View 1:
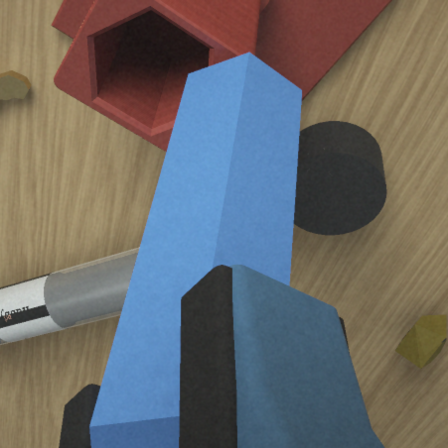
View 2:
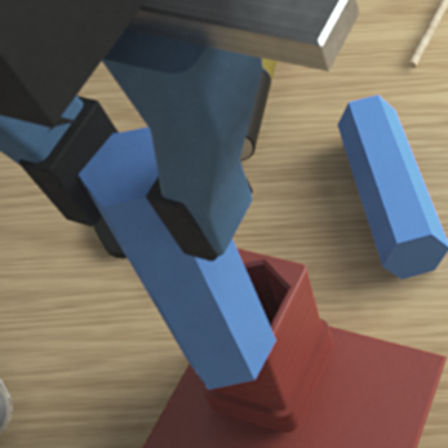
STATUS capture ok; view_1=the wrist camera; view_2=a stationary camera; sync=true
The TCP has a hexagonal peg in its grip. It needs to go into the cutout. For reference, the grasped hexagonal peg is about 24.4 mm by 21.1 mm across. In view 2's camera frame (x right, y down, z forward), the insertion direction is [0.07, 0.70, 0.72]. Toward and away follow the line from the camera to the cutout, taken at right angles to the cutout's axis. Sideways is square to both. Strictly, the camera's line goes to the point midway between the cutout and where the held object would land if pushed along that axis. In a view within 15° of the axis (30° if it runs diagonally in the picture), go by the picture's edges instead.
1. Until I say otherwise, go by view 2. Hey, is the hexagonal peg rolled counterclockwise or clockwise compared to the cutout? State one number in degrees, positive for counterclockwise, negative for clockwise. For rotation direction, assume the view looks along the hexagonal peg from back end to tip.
-2
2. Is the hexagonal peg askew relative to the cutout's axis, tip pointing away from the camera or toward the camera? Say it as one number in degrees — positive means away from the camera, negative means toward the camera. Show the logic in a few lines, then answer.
If it were straight, the hexagonal peg would be seen about 34° from end-on
It's seen about 36° from end-on
Its back end leans 36 - 34 = 2° away from the camera, so its tip points toward the camera
=> -2
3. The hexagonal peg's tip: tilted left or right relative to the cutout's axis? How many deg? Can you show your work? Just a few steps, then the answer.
Tip at (231, 349)
50 mm back along its center line: (172, 233)
If it were straight, that would be at (182, 235)
The difference has a component of 8.4 px left
At about 4.62 px/mm, that's 8.4 / 4.62 = 1.8 mm
Its back end leans asin(1.8 / 50) = 2° that way, so its tip points right
=> 2° right
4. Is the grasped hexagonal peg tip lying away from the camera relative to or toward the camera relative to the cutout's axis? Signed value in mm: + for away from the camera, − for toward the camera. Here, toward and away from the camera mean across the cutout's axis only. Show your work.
View 2: tip at (231, 349), cutout at (244, 296)
View 1: tip at (240, 109), cutout at (150, 76)
Let g be the gap along the axis, d the offset away from view 2's camera, and s the offset to the right in view 2
s ≈ -8.4 mm
In view 2 it looks -11.9 mm out along the axis: 0.6 g + 0.8 d + 0.02 s = -11.9
In view 1 it looks 18.2 mm across the axis (right is positive): -0.86 d - 0.51 s = 18.2
Solving: g = 2.0 mm, d = -16.2 mm
=> -16.2
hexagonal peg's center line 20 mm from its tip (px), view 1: (229, 176)
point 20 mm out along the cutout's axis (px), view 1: (131, 135)
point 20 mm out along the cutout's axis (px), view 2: (228, 254)
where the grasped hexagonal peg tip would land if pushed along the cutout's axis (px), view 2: (233, 353)
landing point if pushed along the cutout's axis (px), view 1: (241, 104)
